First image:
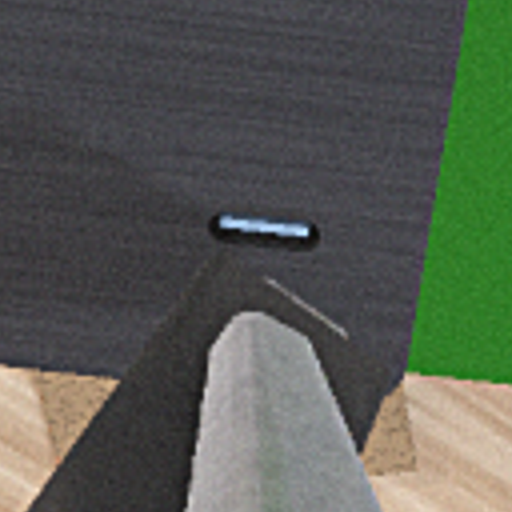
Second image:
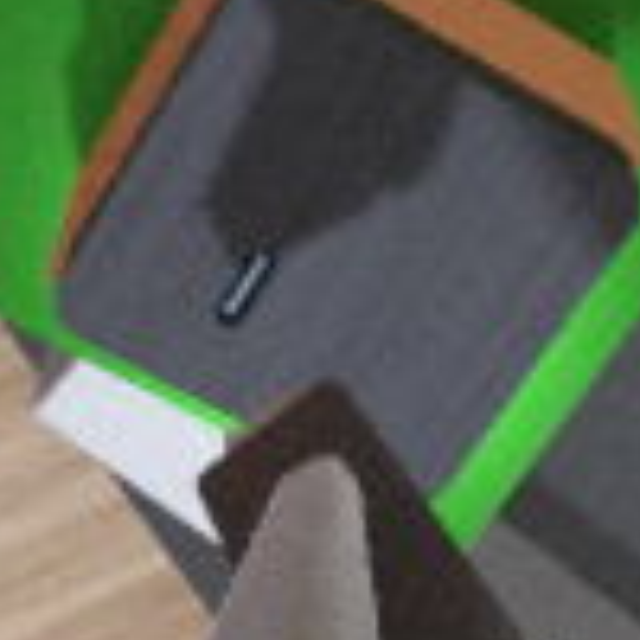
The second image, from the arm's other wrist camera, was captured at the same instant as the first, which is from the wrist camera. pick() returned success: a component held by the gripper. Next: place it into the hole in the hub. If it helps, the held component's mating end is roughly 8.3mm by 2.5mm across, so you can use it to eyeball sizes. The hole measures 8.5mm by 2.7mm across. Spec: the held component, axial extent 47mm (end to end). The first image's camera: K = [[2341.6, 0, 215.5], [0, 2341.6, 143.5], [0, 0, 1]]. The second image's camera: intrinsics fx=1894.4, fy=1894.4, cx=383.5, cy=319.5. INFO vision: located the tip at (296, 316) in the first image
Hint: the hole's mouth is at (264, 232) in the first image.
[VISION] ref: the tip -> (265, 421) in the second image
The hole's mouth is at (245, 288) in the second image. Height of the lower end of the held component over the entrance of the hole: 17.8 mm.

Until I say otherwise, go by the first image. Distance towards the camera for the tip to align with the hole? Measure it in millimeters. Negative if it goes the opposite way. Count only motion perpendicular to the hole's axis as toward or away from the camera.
-4
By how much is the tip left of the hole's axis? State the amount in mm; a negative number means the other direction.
-3
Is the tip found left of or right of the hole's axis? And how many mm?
Right, 3 mm
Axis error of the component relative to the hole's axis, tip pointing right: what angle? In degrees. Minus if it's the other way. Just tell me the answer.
10
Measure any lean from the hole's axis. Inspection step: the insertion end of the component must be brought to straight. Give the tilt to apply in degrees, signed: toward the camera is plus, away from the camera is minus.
12°
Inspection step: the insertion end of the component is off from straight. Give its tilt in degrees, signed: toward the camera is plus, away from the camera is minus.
-12°
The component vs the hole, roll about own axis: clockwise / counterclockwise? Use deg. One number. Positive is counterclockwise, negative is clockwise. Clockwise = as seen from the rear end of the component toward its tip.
-26
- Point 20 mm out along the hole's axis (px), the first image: (255, 379)
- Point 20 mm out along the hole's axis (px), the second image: (236, 391)
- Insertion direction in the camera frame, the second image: [-0.03, -0.43, 0.90]
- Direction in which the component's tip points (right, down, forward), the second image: [-0.29, -0.36, 0.89]
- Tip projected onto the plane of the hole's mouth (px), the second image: (270, 327)
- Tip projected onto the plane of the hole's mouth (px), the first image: (300, 190)
